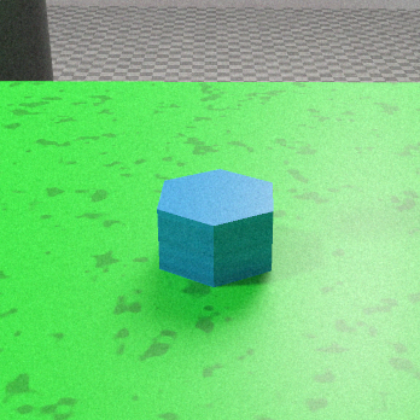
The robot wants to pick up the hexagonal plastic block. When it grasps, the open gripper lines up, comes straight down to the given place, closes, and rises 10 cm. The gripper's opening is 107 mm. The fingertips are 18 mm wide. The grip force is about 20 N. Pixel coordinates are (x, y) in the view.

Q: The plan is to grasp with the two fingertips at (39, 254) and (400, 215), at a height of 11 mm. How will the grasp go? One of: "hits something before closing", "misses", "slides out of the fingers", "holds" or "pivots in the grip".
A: holds
